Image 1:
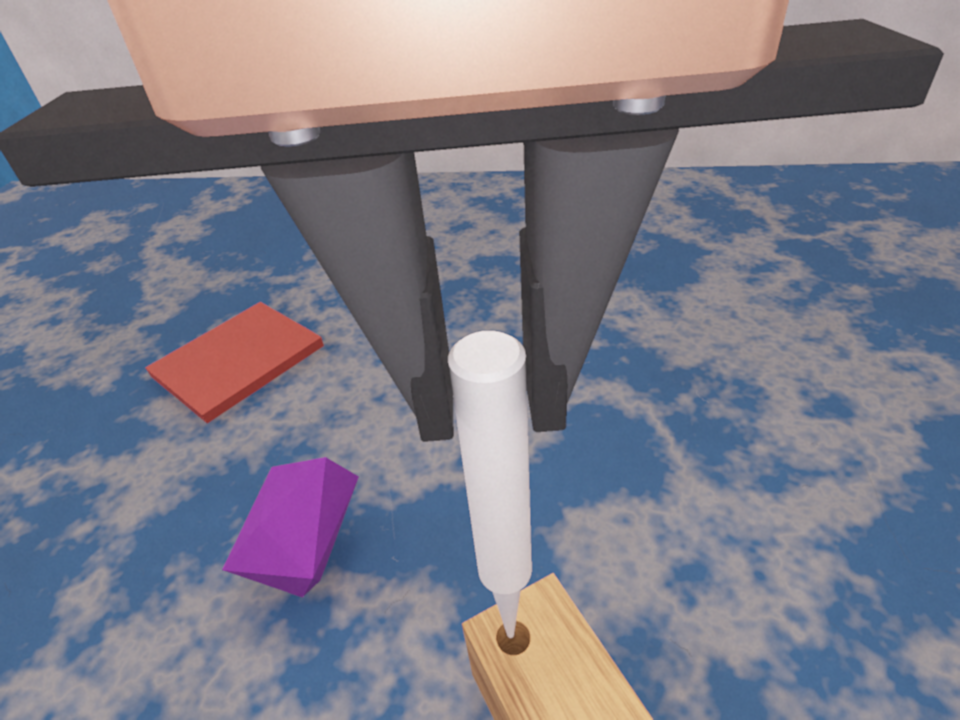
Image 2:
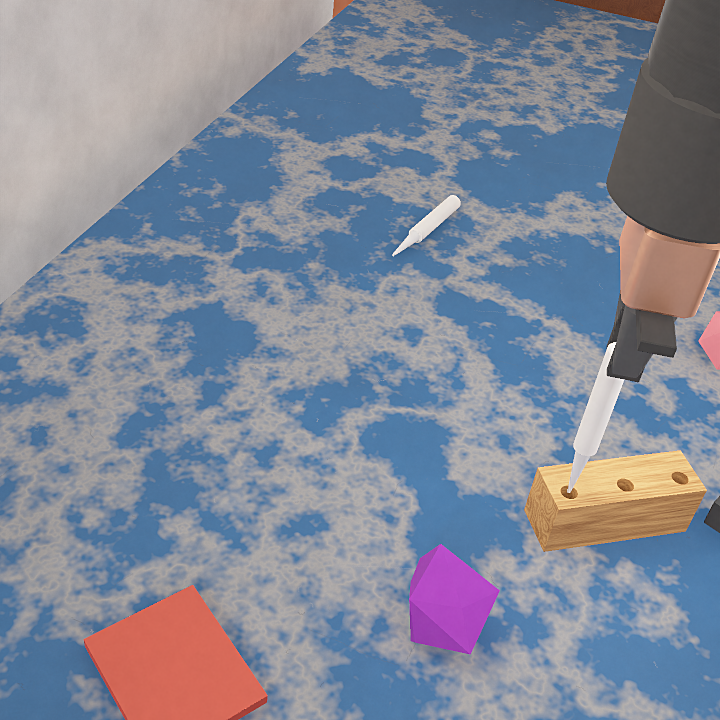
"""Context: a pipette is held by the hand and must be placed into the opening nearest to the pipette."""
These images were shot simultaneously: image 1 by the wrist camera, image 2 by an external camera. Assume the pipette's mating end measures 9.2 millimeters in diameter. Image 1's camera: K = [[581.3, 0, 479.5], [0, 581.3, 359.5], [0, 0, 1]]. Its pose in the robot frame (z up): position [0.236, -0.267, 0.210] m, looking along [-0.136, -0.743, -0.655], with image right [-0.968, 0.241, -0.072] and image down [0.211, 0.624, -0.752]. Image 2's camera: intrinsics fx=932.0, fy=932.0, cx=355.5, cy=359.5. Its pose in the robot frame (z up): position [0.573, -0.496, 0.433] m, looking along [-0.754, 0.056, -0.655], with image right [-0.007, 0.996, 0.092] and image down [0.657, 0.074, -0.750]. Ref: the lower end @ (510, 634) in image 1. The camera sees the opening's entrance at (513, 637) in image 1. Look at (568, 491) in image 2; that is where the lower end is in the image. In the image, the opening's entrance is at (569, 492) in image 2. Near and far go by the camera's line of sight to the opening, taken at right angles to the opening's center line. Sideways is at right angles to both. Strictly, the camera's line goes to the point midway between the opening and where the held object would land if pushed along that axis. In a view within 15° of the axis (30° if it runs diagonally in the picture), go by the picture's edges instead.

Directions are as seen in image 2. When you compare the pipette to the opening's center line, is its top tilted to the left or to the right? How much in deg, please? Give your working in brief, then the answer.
Lower end at (568, 491)
50 mm back along its center line: (591, 430)
If it were straight, that would be at (591, 430)
The difference has a component of 0.0 px to the right
At about 1.93 px/mm, that's 0.0 / 1.93 = 0.0 mm
Its top leans asin(0.0 / 50) = 0° that way
So: 0 degrees

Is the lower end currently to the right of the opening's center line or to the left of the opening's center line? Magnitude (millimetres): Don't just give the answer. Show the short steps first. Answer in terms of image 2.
Lower end at (568, 491), opening at (569, 492)
Gap along the axis ≈ 1.2 mm
Pushed straight in, it lands at (568, 493)
Its miss has a component of 0.4 px to the left
Scale that way ≈ 1.81 px/mm
Offset = 0.4 / 1.81 = 0.2 mm
So: 0.2 mm left

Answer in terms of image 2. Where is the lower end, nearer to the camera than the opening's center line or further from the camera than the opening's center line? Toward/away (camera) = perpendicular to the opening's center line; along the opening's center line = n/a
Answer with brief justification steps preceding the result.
Image 2: lower end at (568, 491), opening at (569, 492)
Image 1: lower end at (510, 634), opening at (513, 637)
Let g be the gap along the axis, d the offset away from image 2's camera, and s the offset to the right in image 2
s ≈ -0.2 mm
In image 2 it looks 0.3 mm out along the axis: 0.7 g + 0.71 d = 0.3
In image 1 it looks -0.7 mm across the axis (right is positive): 0.98 d - 0.21 s = -0.7
Solving: g = 1.2 mm, d = -0.8 mm
So: Nearer
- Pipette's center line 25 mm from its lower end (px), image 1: (506, 592)
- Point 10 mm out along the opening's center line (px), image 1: (512, 621)
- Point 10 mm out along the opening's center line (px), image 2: (573, 480)
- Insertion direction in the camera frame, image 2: [-0.09, 0.75, 0.65]
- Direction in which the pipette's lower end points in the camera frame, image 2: [-0.09, 0.75, 0.65]
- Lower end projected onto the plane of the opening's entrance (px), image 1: (510, 636)

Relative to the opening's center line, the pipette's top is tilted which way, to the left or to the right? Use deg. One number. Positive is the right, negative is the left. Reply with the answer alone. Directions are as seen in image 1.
0
